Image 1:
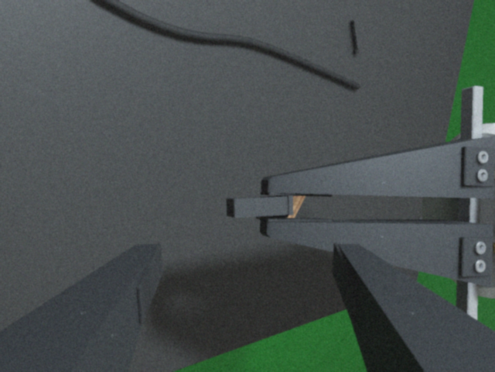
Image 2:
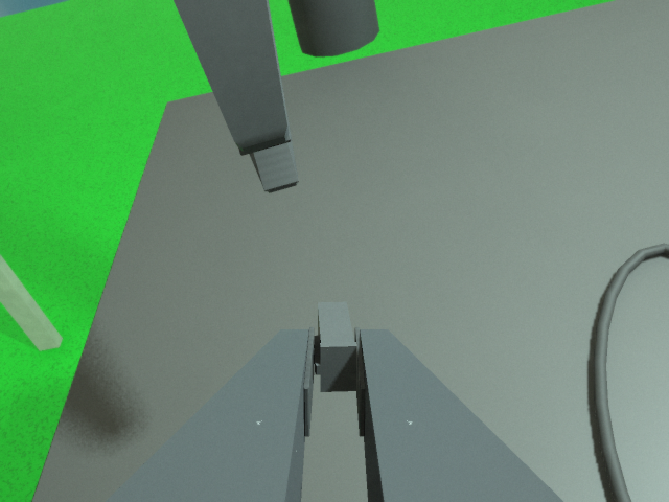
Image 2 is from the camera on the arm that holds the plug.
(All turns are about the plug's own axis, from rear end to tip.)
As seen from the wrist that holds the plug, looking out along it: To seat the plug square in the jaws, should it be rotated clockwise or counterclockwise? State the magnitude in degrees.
0 degrees
